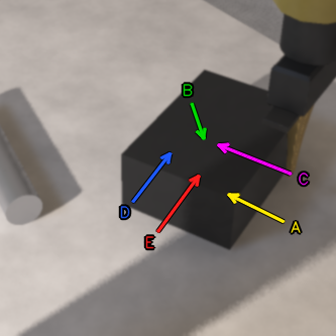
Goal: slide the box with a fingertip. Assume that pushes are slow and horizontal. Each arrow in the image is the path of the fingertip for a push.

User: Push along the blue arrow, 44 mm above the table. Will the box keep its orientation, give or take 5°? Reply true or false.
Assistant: false
